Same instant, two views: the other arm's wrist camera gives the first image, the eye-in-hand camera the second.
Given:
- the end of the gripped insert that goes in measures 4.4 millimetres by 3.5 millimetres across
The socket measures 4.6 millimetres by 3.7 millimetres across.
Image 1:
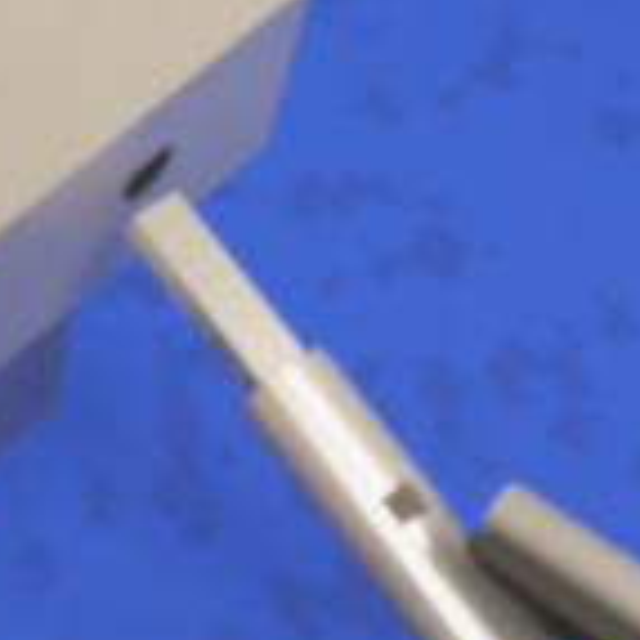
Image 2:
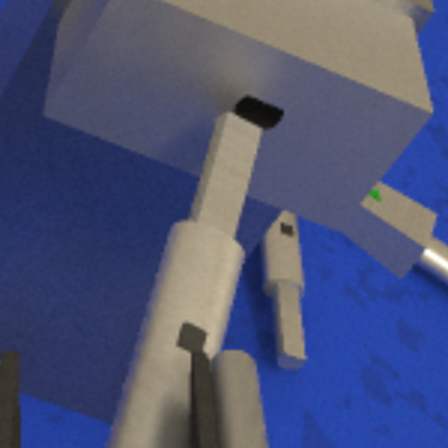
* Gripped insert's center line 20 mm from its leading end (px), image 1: x=346, y=464
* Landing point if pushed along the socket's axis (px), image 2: x=239, y=113
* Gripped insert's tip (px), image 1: x=149, y=211
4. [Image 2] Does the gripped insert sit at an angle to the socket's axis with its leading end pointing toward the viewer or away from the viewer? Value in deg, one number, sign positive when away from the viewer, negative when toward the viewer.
-10
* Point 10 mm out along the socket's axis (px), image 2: x=261, y=186
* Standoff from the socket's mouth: 1.8 mm
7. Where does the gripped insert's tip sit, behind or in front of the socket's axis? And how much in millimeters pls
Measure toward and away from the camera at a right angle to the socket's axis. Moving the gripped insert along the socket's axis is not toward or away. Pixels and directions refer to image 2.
0.0 mm
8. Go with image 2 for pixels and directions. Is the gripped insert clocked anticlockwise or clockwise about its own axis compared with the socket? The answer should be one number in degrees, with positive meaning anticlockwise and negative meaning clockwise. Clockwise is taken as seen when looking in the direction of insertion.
-1
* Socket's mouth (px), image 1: x=146, y=173
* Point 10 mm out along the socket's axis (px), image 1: x=266, y=266
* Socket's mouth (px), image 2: x=258, y=112
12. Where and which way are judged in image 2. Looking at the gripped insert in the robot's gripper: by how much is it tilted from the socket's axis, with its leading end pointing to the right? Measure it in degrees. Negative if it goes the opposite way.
+13
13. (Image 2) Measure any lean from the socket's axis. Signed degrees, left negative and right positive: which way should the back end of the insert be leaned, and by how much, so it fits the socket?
+13°
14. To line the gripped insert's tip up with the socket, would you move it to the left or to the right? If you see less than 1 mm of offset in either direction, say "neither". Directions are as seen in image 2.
Right
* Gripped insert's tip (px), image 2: x=239, y=125
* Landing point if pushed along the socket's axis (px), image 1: x=128, y=195
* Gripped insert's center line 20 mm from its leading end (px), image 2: x=189, y=309
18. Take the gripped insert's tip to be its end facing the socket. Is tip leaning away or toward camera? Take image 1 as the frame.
toward
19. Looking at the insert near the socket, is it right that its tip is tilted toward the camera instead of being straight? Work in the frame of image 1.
Yes
